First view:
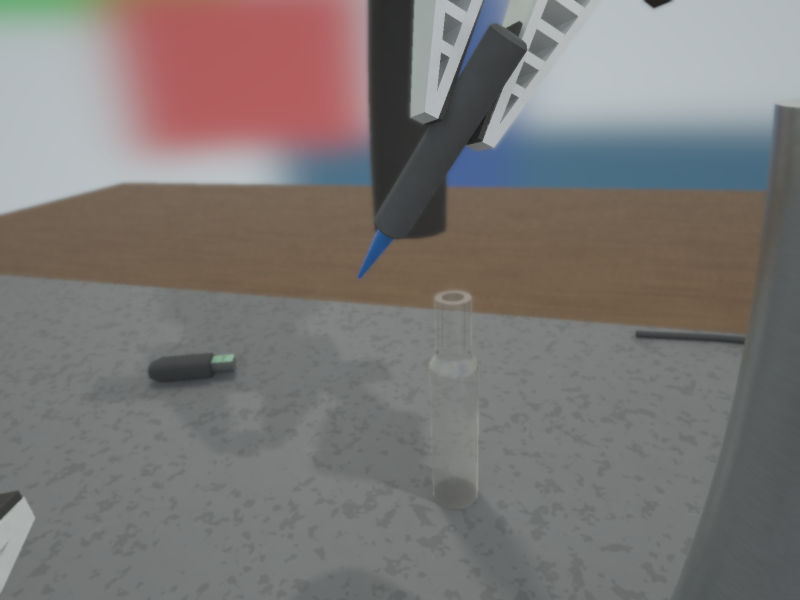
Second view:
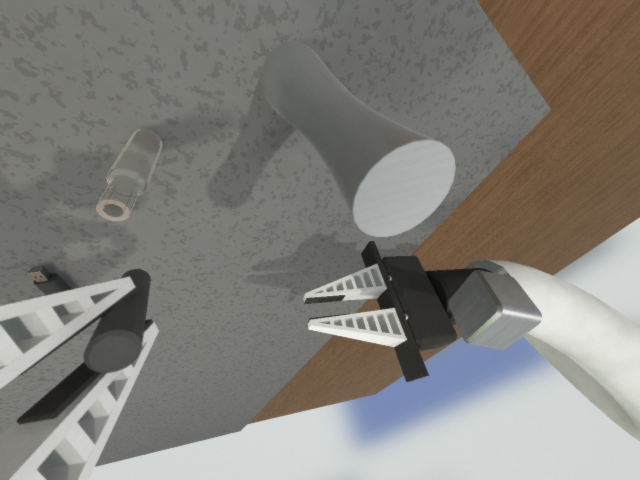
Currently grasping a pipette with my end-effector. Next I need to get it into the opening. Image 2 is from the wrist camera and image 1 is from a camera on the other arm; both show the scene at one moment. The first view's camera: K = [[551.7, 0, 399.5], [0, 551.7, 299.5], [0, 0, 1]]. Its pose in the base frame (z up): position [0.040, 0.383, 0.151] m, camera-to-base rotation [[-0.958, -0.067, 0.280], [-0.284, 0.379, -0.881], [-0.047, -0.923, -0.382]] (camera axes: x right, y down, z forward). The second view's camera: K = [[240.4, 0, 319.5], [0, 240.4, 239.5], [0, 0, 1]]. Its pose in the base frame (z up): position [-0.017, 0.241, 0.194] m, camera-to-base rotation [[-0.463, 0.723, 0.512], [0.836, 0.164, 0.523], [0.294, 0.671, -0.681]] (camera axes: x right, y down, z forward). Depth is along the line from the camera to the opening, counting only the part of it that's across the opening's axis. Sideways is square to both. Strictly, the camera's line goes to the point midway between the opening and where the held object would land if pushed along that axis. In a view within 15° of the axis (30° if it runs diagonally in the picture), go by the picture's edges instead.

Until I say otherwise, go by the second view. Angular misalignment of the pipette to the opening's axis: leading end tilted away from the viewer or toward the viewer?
Away
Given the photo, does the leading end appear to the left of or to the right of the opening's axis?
Right
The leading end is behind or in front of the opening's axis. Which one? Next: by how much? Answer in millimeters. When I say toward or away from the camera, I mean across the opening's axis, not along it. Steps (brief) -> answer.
The second view: leading end at (139, 269), opening at (113, 210)
The first view: leading end at (359, 277), opening at (453, 297)
Let g be the gap along the axis, d the offset away from the second view's camera, and s the offset to the right in the second view
s ≈ 17.5 mm
In the second view it looks 24.2 mm out along the axis: 0.64 g + 0.76 d - 0.07 s = 24.2
In the first view it looks 6.5 mm out along the axis: 0.92 g + 0.14 d - 0.35 s = 6.5
Solving: g = 9.9 mm, d = 25.1 mm
So: Behind, 25.1 mm
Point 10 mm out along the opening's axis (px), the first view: (452, 268)
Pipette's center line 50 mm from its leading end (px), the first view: (442, 143)
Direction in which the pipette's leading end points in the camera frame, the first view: [-0.49, 0.70, 0.51]
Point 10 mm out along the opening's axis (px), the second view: (106, 224)
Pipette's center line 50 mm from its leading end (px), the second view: (128, 305)
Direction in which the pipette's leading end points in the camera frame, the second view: [-0.54, -0.15, 0.83]
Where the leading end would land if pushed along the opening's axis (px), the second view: (143, 255)
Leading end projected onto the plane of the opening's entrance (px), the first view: (361, 306)
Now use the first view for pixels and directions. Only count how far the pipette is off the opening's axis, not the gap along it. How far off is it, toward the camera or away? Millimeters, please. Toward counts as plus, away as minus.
+4.8 mm
